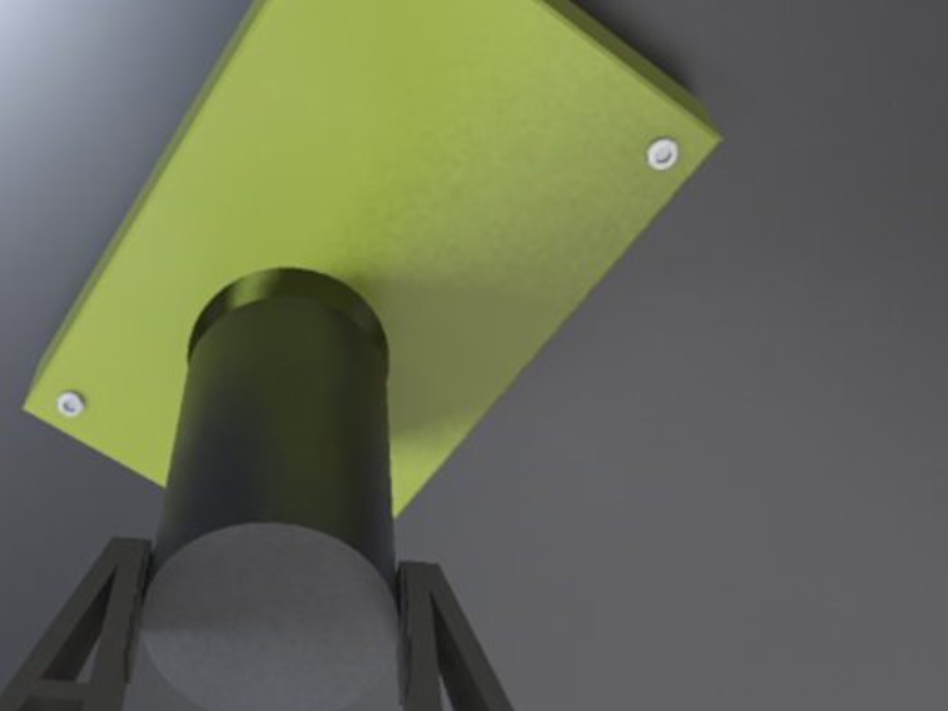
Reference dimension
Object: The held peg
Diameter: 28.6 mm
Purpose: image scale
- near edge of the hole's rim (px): (294, 267)
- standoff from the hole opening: 5.1 mm
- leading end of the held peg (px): (286, 390)
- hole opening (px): (288, 363)
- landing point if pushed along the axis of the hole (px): (287, 373)
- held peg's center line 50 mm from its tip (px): (271, 604)

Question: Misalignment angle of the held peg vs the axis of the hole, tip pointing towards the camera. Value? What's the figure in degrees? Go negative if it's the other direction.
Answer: 0
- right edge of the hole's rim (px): (388, 370)

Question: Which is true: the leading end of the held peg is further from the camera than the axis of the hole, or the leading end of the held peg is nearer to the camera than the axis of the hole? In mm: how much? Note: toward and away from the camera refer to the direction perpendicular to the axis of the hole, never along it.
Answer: further, 1.6 mm

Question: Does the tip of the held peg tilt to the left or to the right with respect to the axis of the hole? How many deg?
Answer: 0 deg
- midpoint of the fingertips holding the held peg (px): (274, 566)
